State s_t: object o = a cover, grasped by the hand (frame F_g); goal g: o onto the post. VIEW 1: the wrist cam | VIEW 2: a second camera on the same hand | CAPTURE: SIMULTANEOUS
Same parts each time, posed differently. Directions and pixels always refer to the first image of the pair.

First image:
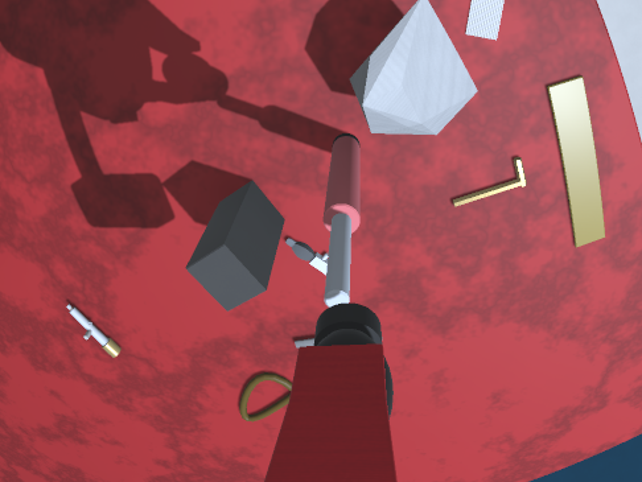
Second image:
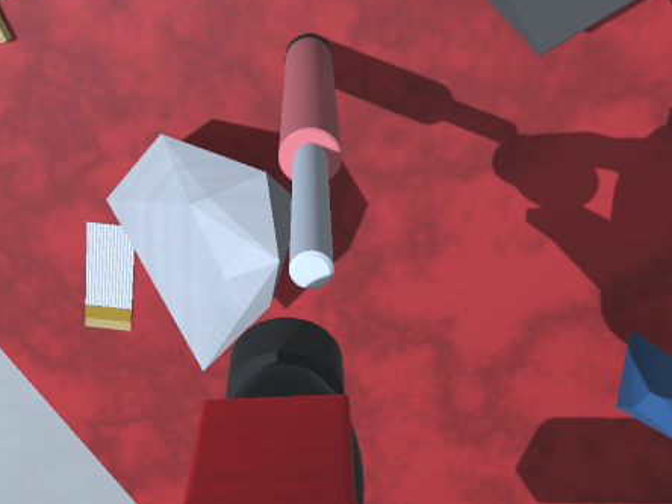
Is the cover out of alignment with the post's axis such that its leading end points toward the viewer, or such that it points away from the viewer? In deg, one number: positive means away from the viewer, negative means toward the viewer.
3
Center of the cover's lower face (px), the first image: (348, 328)
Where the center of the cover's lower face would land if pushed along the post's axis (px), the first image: (349, 287)
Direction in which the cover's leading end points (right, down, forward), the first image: [0.01, -0.43, 0.90]

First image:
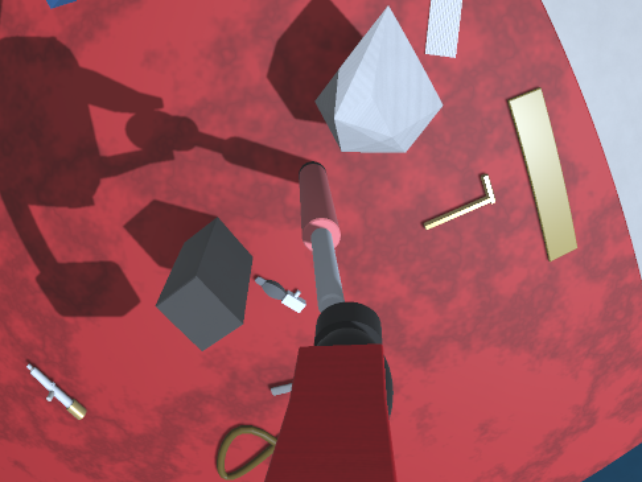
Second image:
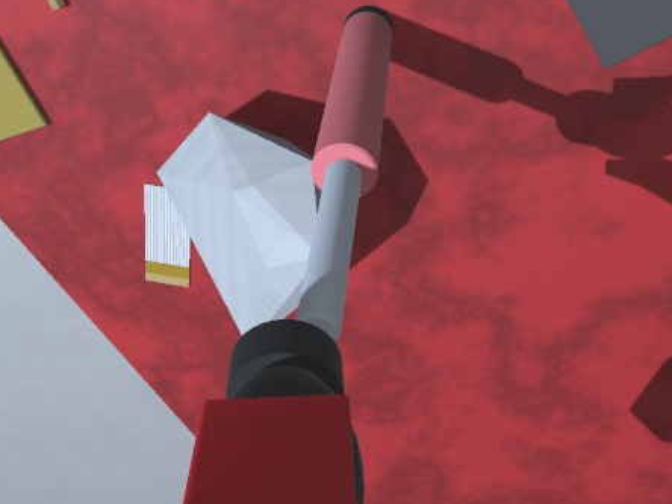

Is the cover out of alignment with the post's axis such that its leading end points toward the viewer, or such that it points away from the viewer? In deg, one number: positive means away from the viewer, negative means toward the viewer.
-5
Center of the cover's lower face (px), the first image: (348, 326)
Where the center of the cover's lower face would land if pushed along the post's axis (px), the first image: (345, 309)
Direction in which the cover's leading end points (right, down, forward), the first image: [0.01, -0.44, 0.90]
